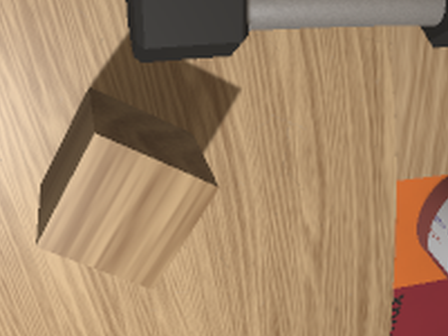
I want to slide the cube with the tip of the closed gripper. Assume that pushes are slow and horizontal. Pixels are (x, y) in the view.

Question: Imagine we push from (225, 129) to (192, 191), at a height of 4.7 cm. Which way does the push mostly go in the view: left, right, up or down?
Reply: down

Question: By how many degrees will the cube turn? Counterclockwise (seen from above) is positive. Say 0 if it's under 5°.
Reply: -20
